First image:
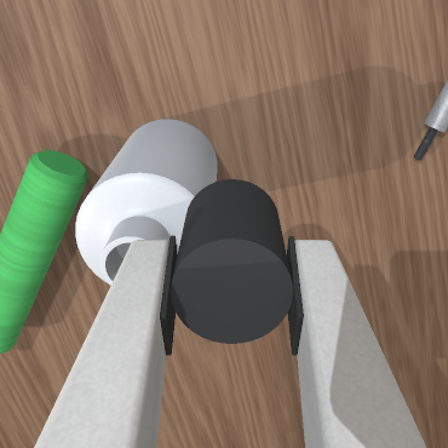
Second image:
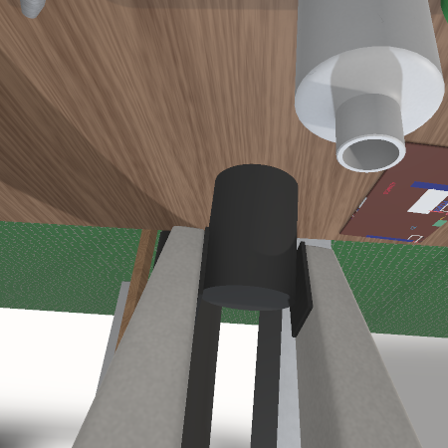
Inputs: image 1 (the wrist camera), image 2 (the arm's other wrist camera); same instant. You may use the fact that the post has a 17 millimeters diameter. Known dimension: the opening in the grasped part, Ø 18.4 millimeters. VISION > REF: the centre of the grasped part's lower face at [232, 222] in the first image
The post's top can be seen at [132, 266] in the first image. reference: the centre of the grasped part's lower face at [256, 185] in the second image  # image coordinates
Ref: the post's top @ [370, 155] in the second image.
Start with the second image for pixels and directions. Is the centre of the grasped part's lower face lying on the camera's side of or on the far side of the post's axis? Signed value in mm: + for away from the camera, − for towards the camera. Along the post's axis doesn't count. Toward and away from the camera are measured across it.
+6.2

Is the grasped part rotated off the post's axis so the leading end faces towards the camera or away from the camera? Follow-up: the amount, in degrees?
0°

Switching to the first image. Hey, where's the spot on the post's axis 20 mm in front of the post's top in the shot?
[115, 312]

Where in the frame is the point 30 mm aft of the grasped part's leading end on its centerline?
[232, 292]

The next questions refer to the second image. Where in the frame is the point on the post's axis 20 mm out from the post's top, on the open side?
[375, 228]

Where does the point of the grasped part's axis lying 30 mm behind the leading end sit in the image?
[247, 297]

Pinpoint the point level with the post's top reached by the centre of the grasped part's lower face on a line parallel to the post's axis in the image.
[258, 168]

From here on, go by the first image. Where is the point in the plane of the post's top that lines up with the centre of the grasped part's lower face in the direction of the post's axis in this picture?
[232, 213]

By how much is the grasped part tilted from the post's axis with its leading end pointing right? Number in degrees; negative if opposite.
0

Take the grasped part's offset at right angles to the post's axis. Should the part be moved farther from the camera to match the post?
Yes

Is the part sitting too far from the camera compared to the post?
No
